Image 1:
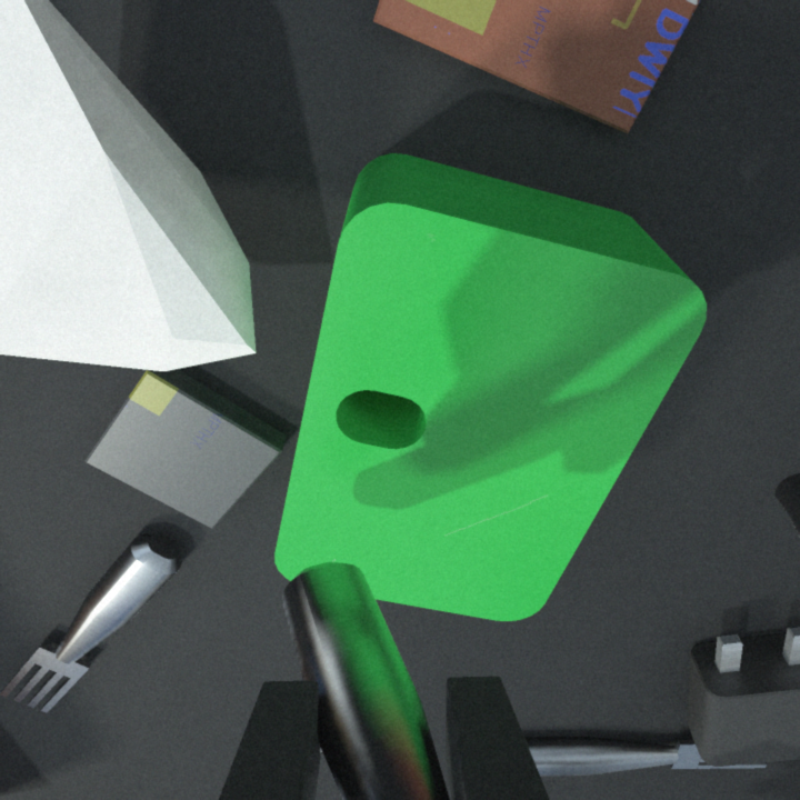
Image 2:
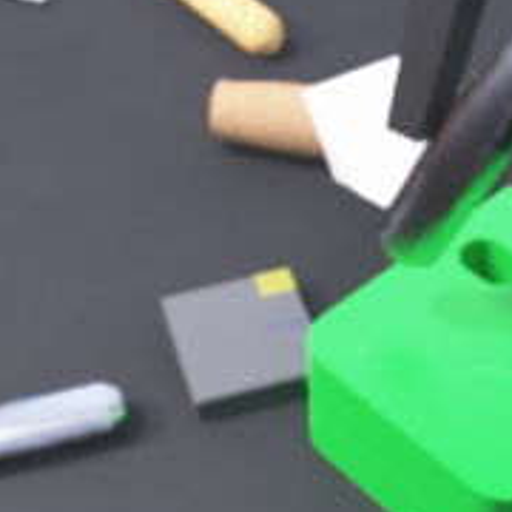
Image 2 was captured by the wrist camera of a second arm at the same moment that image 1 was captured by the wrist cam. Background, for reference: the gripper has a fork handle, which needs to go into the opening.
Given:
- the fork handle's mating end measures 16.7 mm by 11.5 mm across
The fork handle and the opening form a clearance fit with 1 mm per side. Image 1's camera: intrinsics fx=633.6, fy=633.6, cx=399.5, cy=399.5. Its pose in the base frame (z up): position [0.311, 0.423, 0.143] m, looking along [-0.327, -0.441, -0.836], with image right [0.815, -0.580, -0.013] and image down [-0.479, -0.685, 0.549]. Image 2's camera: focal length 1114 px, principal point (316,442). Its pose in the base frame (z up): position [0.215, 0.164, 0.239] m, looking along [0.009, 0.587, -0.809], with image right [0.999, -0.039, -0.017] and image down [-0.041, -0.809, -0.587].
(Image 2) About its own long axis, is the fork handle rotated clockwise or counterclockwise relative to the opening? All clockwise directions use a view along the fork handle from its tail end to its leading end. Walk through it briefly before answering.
Across its leading end, its midline runs from (384,237) to (418,264)
Matched to the opening, that would run from (387,235) to (415,266)
So it's rolled about 15° counterclockwise
So: counterclockwise
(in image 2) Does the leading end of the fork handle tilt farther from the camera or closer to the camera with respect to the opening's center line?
farther
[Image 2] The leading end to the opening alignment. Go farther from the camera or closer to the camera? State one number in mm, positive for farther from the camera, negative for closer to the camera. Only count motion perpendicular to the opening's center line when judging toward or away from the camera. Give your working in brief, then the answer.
Image 2: leading end at (401,251), opening at (491,261)
Image 1: leading end at (319,577), opening at (381,420)
Let g be the gap along the axis, d the offset away from image 2's camera, and s the offset to the right in image 2
s ≈ -21.8 mm
In image 2 it looks -0.2 mm out along the axis: 0.71 g + 0.7 d + 0.04 s = -0.2
In image 1 it looks 32.4 mm out along the axis: 0.58 g - 0.72 d - 0.39 s = 32.4
Solving: g = 18.8 mm, d = -18.1 mm
So: 18.1
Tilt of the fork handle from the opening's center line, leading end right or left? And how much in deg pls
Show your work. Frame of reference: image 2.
Leading end at (401,251)
50 mm back along its center line: (505,92)
If it were straight, that would be at (412,65)
The difference has a component of 95.3 px right
At about 5.14 px/mm, that's 95.3 / 5.14 = 18.5 mm
Its tail end leans asin(18.5 / 50) = 22° that way, so its leading end points left
So: 22° left
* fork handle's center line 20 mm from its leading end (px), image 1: (346,651)
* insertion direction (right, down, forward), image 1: [0.01, -0.55, 0.84]
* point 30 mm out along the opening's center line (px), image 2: (505,168)
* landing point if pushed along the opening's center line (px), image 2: (397,306)
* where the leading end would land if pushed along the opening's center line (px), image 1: (329,513)
